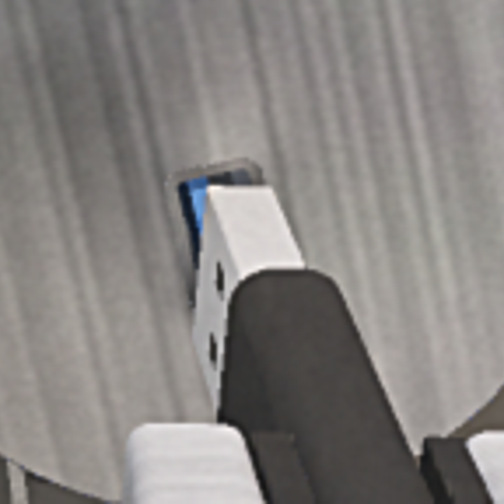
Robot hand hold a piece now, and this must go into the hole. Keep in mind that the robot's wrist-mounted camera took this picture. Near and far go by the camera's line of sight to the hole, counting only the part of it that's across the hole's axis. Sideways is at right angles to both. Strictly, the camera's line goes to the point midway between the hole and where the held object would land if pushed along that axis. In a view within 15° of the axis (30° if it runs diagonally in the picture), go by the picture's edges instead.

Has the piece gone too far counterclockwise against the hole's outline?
No

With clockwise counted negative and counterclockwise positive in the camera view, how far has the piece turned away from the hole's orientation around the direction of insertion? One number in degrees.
-16°
